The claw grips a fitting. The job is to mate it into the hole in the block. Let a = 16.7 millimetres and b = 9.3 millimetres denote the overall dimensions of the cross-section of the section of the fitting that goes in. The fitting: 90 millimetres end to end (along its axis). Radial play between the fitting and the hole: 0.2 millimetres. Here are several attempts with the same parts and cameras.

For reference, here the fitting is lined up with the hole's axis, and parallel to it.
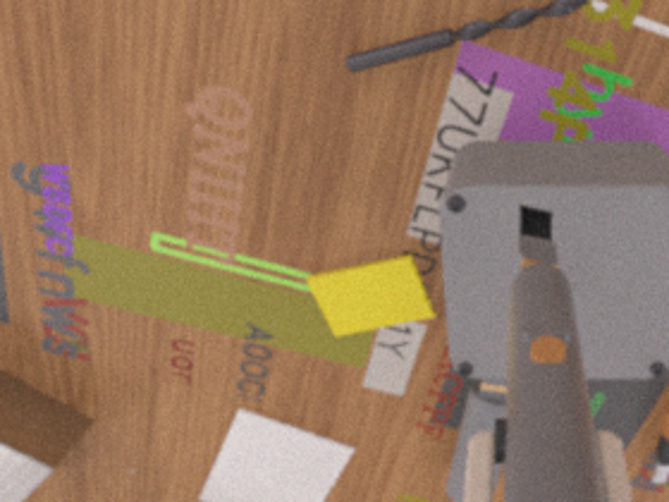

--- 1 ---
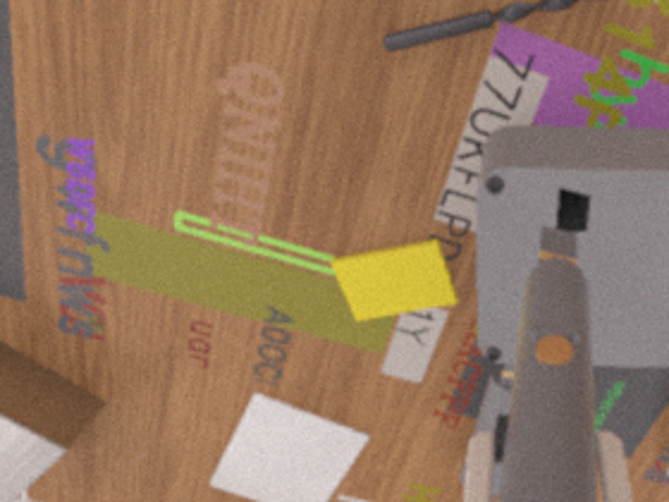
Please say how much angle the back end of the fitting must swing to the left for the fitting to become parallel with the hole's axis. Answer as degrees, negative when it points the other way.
-5.7

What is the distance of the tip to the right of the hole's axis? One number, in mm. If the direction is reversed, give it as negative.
-6

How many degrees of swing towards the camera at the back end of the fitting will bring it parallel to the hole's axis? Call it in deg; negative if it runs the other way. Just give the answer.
1.9

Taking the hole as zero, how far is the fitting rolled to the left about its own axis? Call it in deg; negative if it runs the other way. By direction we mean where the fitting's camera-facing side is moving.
1.4

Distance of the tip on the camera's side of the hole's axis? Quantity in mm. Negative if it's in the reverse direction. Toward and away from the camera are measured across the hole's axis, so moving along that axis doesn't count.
-1
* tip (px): (558, 246)
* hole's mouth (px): (573, 213)

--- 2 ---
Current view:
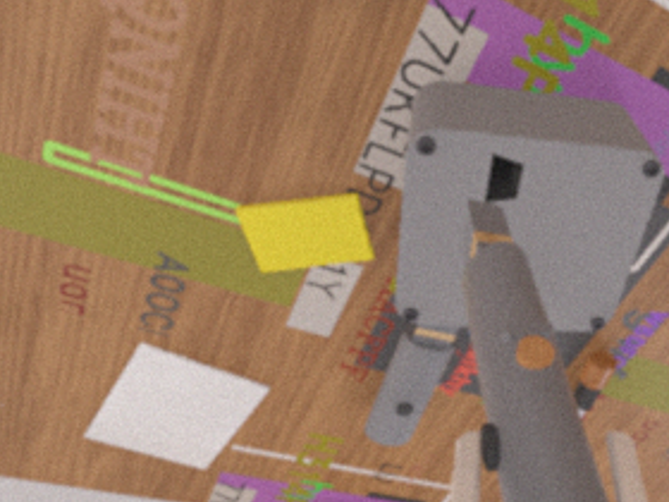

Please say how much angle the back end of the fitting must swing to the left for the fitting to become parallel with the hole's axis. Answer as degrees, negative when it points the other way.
6.2

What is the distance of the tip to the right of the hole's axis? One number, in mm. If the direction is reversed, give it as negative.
-8

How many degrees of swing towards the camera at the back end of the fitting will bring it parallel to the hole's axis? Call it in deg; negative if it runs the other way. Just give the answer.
7.5

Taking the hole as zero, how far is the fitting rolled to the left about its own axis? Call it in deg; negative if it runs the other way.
2.0

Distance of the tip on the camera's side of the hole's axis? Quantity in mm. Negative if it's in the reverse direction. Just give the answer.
2
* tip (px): (479, 217)
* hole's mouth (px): (504, 180)

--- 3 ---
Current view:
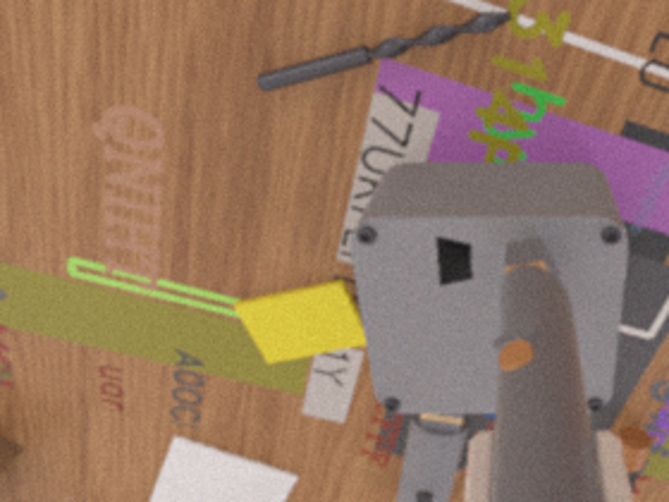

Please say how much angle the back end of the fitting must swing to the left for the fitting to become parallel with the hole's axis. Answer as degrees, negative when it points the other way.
0.0

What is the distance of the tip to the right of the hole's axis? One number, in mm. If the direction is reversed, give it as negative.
22

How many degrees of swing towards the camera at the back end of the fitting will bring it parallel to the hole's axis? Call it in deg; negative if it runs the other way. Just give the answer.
0.0

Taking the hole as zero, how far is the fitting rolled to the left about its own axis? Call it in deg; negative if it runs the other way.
26.4

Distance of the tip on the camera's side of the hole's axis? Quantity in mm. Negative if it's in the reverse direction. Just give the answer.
5
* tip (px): (534, 254)
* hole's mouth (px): (454, 261)

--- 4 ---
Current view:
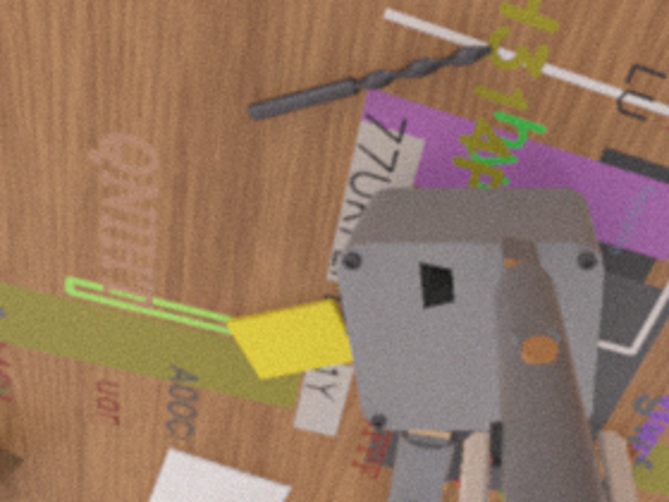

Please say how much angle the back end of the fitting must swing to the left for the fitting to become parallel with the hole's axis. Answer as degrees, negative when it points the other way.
4.4

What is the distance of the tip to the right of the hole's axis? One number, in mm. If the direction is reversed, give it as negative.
22

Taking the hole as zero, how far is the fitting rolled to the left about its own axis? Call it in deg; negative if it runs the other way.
0.0

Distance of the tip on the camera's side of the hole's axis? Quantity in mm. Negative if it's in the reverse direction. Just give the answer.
16
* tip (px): (517, 254)
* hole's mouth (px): (437, 285)

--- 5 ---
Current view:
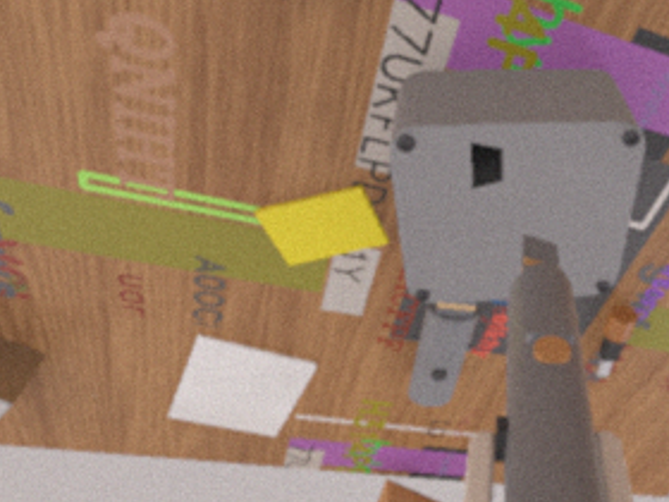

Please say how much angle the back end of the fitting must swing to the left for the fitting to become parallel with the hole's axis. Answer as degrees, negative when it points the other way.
-4.1

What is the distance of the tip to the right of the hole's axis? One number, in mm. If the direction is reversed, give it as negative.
11

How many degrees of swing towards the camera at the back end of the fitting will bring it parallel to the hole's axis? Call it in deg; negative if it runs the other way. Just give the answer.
-11.6

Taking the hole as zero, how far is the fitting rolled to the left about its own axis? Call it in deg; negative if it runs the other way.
-2.1

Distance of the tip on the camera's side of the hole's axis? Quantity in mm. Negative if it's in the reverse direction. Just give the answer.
-13
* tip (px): (537, 255)
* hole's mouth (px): (487, 165)
